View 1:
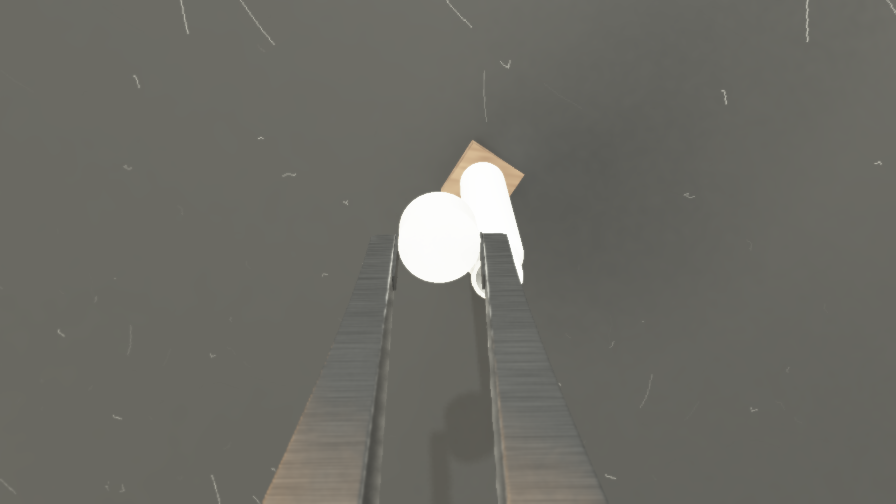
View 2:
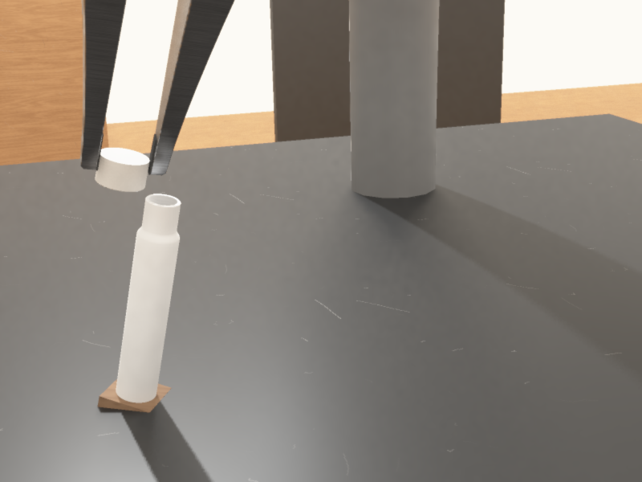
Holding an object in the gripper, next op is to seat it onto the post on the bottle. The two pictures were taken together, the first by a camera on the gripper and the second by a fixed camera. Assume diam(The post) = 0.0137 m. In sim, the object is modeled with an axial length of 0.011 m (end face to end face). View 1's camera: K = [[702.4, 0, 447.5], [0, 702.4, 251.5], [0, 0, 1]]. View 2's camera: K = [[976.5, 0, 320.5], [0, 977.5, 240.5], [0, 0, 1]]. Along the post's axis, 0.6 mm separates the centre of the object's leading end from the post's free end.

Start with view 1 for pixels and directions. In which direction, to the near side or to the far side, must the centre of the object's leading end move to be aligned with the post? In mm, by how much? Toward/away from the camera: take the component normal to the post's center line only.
far side, 14.9 mm
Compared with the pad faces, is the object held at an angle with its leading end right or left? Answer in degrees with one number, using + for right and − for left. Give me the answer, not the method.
-2
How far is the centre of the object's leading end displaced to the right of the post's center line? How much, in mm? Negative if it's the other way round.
-14.4
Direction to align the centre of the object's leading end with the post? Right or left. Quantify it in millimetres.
right, 14.4 mm
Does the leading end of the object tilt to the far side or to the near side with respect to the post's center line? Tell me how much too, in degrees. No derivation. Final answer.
0°
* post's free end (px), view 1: (497,277)
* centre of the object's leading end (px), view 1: (438,228)
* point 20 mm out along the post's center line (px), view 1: (502,312)
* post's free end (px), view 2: (163,200)
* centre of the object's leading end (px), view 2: (120,183)
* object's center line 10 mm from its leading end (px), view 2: (124,159)
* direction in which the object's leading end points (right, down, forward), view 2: [-0.23, 0.91, 0.34]
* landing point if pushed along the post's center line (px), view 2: (119,184)
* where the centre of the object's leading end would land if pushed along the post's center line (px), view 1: (438,228)
